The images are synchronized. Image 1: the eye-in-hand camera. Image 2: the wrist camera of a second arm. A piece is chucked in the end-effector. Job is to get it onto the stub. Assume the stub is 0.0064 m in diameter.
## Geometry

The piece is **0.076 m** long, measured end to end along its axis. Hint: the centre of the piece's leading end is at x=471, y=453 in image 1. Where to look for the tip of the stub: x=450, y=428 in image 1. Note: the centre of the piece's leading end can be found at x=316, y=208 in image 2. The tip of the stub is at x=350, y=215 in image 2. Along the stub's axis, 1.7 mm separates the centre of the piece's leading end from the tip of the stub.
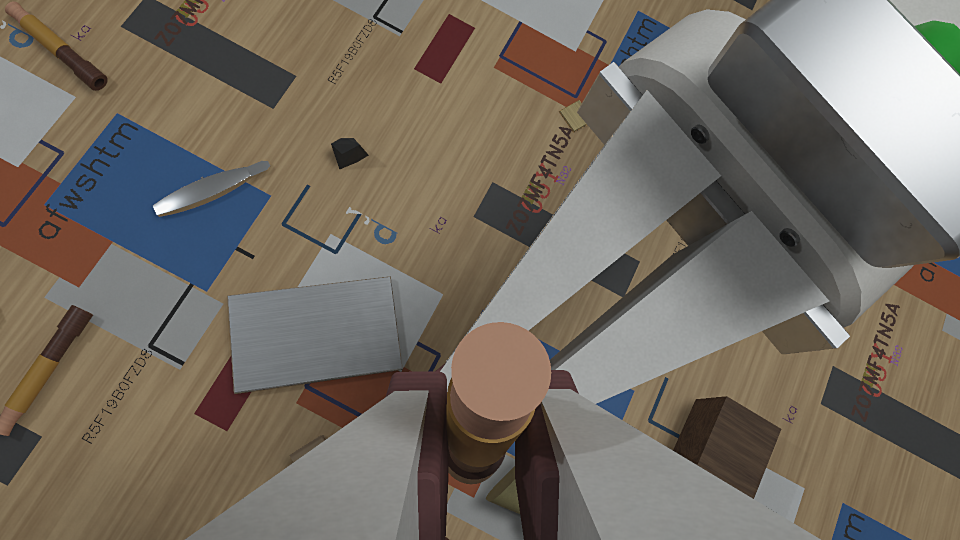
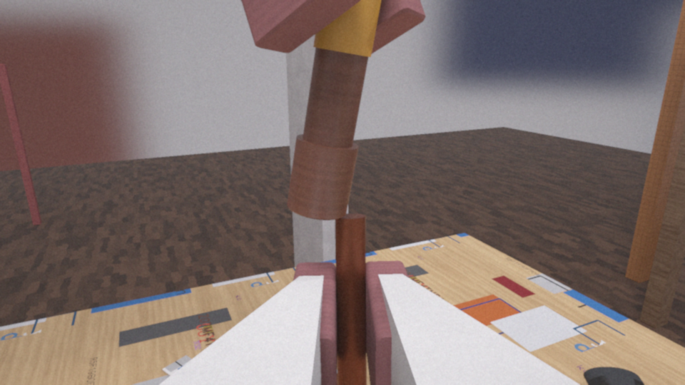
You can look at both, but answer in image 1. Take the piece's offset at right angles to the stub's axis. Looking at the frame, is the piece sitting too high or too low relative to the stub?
Too low
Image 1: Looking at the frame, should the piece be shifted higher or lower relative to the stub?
Higher
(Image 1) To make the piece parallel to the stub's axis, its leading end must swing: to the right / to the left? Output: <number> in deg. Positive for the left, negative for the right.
-1.8
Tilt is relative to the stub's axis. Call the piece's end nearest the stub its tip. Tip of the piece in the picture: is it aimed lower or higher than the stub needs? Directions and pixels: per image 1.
lower
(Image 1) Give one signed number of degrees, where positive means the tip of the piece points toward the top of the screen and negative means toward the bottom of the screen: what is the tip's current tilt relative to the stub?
-14.7
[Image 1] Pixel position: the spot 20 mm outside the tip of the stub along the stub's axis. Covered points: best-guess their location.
x=447, y=440
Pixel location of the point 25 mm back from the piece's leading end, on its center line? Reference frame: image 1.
x=476, y=438
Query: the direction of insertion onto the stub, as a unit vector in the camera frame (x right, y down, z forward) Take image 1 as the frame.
[-0.01, 0.13, 0.99]
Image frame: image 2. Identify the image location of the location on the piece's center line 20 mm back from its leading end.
x=332, y=112
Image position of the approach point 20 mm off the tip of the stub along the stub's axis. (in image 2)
x=348, y=118
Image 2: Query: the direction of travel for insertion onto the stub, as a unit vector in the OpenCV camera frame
[0.02, 0.99, 0.13]
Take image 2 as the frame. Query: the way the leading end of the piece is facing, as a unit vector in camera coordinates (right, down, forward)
[-0.17, 0.94, 0.31]
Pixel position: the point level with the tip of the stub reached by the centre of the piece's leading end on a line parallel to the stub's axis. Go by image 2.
x=316, y=216
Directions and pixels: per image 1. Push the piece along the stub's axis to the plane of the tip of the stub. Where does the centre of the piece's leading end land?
x=471, y=452
